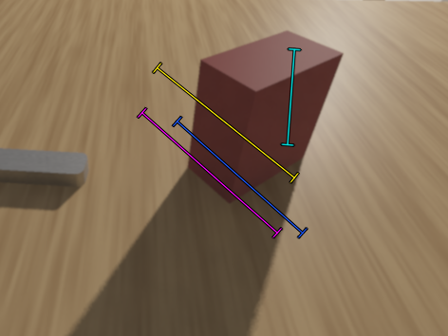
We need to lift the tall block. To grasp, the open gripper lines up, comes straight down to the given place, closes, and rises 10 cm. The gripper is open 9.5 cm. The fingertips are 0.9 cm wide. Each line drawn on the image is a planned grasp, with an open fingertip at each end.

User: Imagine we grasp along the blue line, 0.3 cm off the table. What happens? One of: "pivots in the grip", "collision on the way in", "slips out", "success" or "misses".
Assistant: success
